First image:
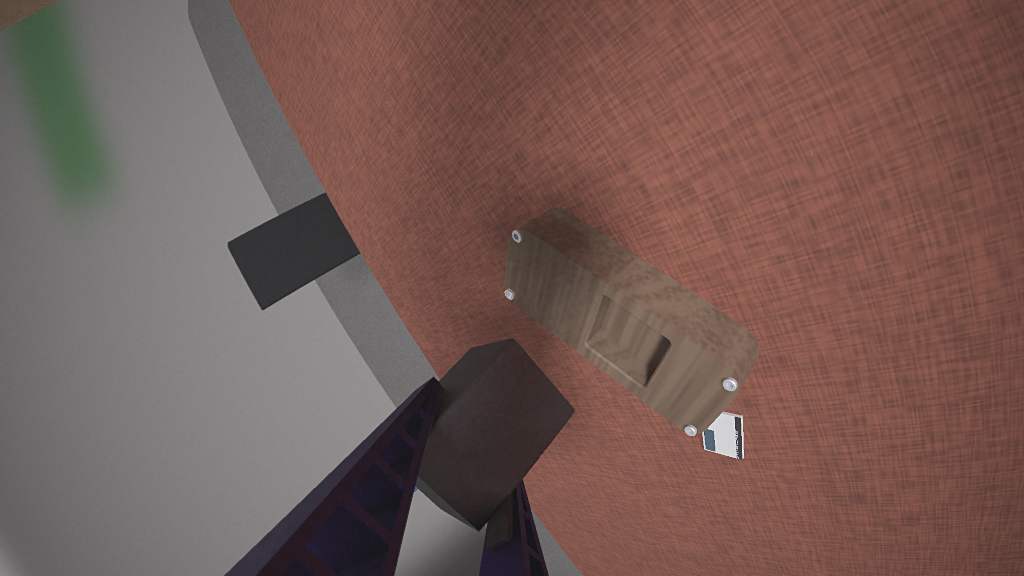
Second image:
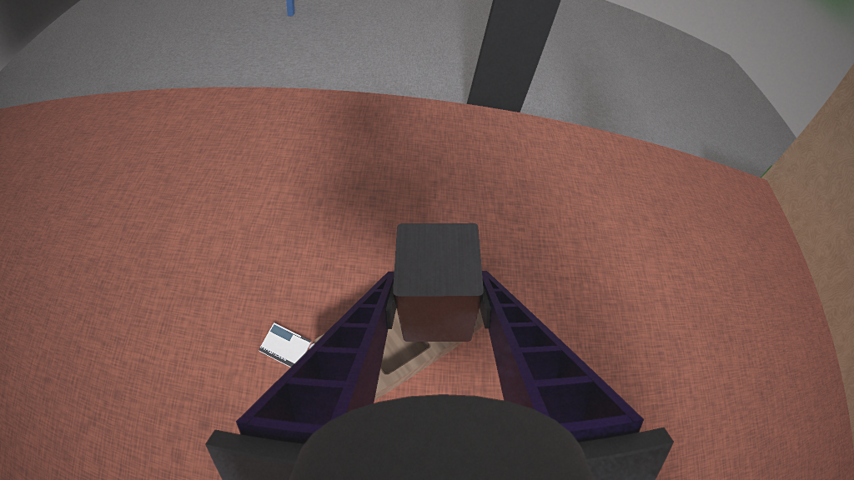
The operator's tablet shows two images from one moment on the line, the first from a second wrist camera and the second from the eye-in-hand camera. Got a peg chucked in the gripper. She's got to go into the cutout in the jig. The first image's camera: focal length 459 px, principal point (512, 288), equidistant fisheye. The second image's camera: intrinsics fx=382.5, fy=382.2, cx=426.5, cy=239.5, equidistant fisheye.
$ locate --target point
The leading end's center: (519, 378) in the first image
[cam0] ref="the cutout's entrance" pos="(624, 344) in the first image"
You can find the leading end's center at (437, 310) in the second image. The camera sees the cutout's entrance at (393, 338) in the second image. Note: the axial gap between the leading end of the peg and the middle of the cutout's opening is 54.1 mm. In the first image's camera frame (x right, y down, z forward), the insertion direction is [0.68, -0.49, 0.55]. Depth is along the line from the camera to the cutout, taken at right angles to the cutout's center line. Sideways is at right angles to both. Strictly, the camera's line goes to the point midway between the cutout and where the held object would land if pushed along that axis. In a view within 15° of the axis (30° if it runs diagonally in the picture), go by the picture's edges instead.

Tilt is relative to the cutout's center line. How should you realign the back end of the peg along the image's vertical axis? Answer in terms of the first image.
Tilt it up

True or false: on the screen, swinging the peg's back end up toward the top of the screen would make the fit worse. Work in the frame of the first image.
False

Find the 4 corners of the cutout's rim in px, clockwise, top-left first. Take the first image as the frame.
(602, 295), (670, 343), (643, 388), (584, 344)

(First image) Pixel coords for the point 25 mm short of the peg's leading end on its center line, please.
(476, 428)

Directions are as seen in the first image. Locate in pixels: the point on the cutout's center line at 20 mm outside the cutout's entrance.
(598, 370)

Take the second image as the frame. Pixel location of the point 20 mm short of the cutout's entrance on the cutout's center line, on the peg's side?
(394, 327)

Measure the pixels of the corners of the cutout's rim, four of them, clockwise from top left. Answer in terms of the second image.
(355, 329), (400, 303), (431, 345), (385, 374)

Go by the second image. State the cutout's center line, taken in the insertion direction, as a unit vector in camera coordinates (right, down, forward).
[-0.13, 0.54, 0.83]

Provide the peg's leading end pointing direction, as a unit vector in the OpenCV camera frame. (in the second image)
[0.02, 0.57, 0.82]

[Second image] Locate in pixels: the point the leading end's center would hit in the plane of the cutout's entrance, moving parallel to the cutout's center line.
(424, 341)

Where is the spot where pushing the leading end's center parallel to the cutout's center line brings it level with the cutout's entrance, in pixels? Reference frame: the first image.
(603, 304)
